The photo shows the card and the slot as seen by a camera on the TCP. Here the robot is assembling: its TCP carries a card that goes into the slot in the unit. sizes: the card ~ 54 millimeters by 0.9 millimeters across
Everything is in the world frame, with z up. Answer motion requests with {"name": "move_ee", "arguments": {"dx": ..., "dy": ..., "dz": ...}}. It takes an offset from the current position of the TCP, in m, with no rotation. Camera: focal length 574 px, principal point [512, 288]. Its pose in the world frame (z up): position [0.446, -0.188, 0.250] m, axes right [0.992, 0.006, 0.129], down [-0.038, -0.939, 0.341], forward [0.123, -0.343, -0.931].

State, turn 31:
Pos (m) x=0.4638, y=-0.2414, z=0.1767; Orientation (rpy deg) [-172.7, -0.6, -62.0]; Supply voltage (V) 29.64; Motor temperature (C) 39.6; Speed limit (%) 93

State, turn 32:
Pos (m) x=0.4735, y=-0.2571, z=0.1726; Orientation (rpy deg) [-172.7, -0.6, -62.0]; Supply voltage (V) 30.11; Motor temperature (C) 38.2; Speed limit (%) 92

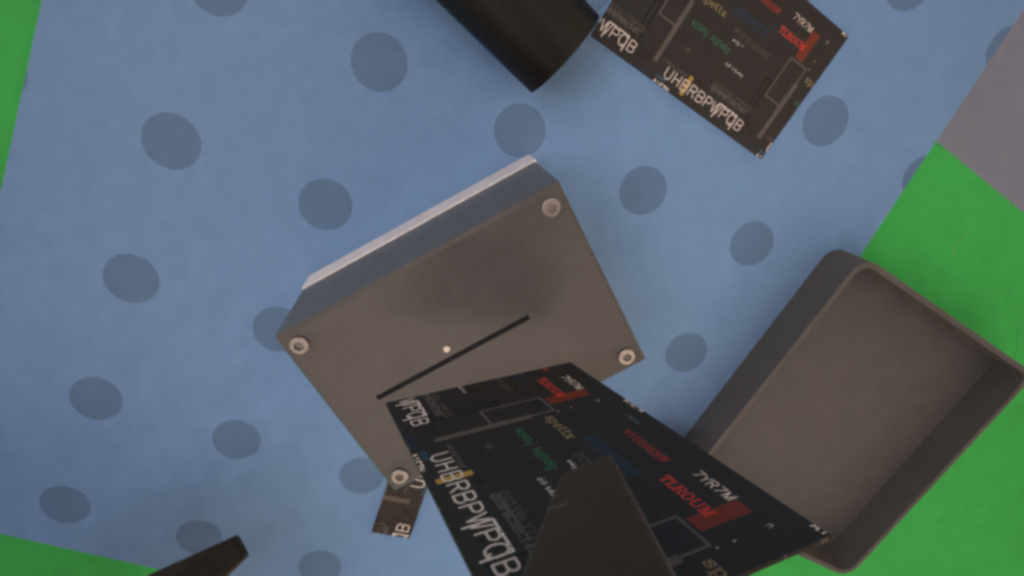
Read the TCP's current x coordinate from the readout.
0.4735

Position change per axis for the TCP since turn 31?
x=0.0097, y=-0.0157, z=-0.0041

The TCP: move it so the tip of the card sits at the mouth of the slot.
{"name": "move_ee", "arguments": {"dx": -0.0080, "dy": -0.0041, "dz": -0.0238}}
